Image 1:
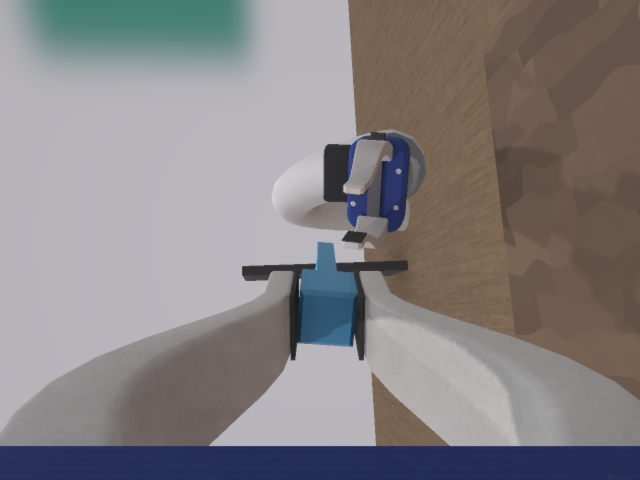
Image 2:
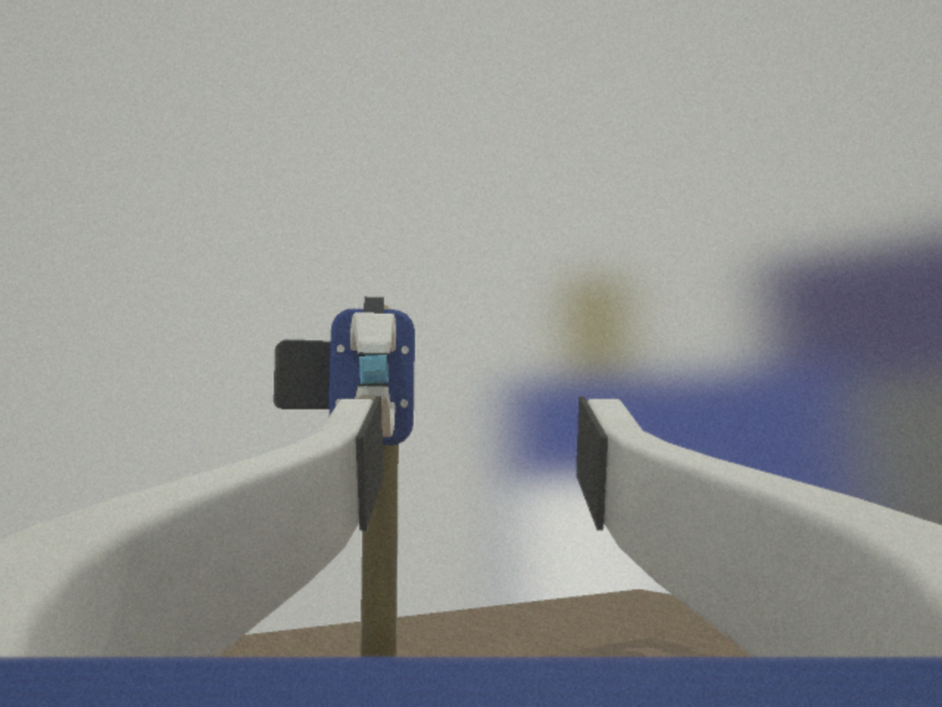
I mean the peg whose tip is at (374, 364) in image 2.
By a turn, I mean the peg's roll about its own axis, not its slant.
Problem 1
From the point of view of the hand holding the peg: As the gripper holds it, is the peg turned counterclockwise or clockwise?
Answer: clockwise

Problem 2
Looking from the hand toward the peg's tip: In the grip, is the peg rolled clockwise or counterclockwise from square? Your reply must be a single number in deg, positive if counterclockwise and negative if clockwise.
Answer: -4.3

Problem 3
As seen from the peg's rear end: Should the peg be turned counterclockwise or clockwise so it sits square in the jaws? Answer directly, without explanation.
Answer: counterclockwise
